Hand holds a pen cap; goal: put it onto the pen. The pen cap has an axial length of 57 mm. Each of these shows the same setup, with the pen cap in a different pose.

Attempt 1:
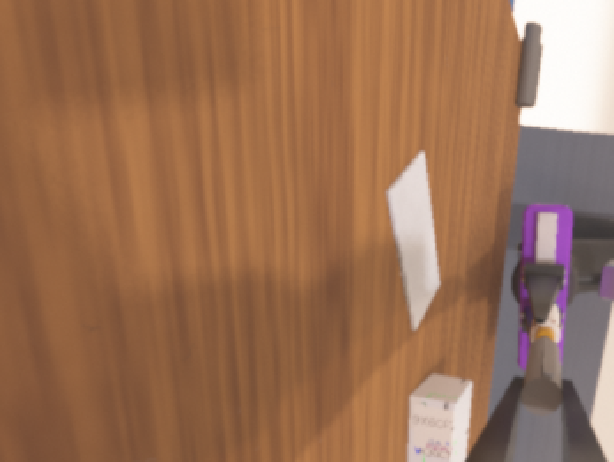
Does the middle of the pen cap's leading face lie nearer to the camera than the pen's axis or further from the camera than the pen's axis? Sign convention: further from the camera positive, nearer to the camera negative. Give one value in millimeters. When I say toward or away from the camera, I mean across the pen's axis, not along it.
0.0
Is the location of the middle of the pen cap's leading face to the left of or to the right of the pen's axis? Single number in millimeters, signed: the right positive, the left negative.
0.0
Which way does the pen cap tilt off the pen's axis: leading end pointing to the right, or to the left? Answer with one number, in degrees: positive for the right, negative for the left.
0.0

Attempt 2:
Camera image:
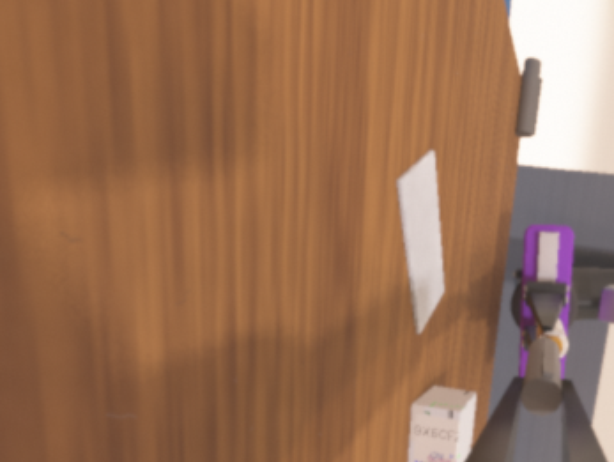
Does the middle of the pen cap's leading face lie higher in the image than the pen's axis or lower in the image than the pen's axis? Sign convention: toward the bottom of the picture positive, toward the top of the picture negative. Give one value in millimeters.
-0.6
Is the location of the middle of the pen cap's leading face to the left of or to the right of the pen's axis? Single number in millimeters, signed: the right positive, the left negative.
-4.7
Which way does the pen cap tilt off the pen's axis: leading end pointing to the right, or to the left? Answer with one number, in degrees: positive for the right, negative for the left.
+1.4

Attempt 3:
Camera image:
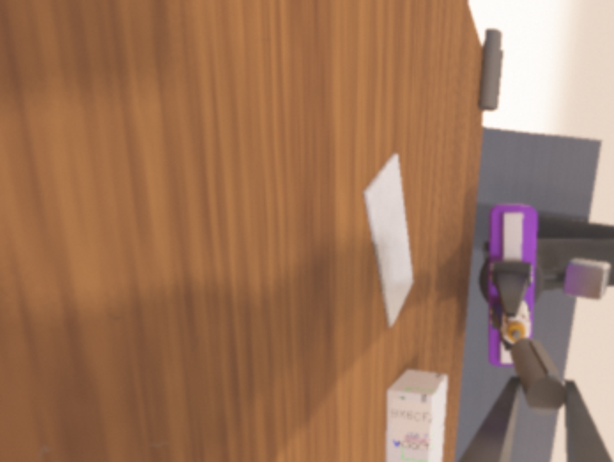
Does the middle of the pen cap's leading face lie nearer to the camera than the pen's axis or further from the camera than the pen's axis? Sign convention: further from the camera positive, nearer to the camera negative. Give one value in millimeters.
+0.4
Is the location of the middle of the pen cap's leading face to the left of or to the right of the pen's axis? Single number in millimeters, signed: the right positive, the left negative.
+4.5
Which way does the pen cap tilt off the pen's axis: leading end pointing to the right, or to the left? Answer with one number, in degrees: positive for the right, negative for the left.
-6.6

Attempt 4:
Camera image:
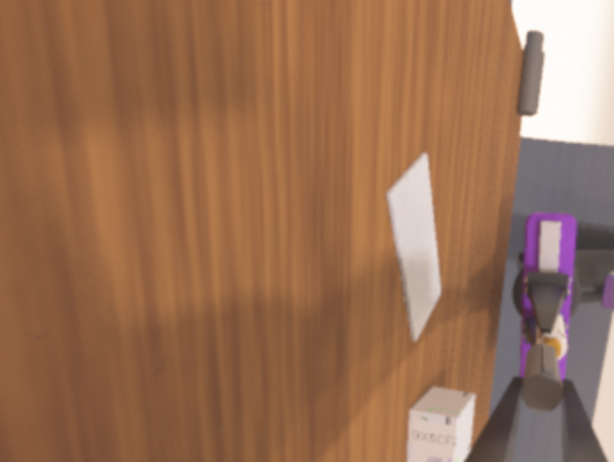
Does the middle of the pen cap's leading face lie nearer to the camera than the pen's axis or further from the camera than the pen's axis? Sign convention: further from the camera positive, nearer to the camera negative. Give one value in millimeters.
+1.0
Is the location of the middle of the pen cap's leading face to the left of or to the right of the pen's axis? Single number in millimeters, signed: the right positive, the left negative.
-5.1
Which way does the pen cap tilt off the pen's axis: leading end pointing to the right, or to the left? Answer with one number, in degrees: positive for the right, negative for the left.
-1.1

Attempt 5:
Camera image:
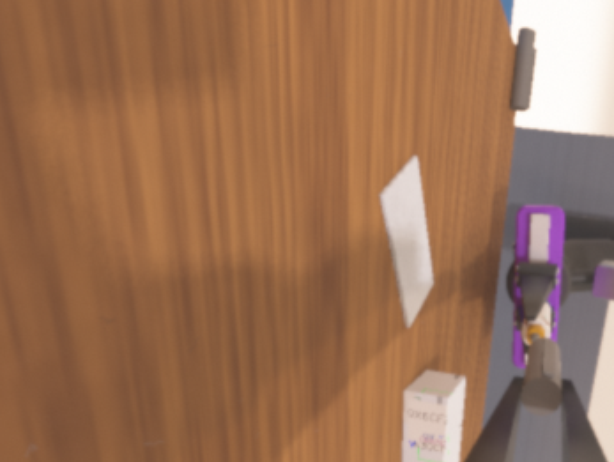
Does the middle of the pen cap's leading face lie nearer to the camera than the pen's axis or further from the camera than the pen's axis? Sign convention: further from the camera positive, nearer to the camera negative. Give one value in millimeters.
-1.2
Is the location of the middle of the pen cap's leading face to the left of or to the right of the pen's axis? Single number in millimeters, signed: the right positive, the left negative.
+5.6
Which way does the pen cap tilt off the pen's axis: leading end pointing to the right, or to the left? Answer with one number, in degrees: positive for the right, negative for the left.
0.0

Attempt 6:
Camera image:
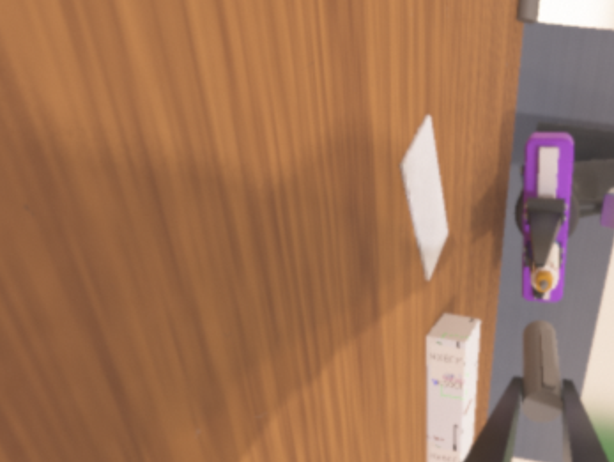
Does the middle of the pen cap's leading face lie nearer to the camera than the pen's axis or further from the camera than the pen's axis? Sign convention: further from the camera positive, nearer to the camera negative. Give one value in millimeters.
+1.5
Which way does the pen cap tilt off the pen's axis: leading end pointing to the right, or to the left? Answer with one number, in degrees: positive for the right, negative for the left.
-4.1

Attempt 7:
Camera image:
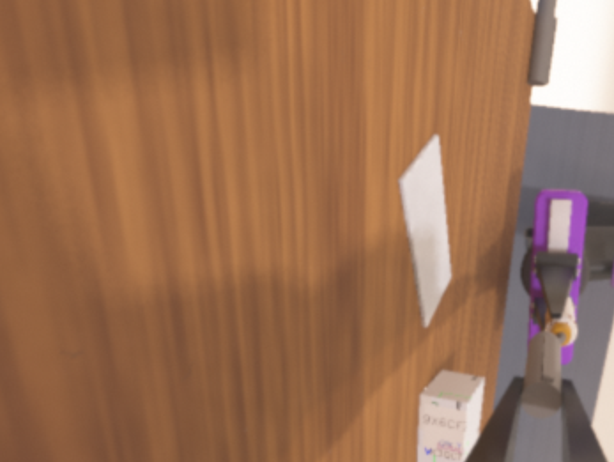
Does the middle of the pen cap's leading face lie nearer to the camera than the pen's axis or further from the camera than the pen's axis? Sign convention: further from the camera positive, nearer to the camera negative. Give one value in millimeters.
+0.7
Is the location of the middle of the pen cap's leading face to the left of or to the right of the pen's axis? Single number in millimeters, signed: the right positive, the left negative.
-8.5
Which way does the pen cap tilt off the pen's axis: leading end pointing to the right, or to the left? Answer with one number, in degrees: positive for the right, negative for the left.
+0.2

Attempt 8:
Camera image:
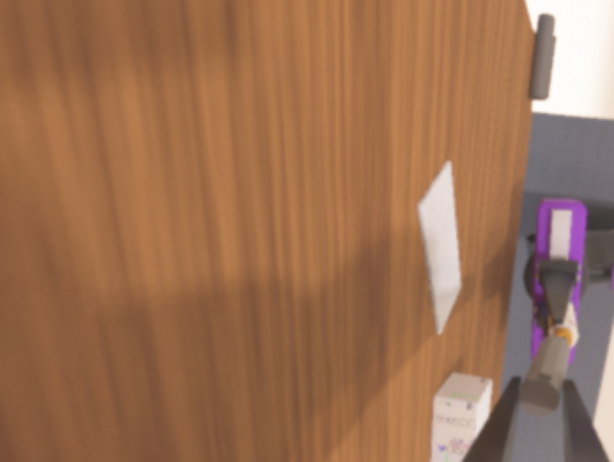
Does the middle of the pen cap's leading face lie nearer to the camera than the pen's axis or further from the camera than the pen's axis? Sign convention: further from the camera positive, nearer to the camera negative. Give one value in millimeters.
-5.4
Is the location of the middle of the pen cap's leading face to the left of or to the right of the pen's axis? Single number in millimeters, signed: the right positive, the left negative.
-4.8
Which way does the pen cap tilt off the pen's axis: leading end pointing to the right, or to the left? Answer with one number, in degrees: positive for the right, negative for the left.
+6.1
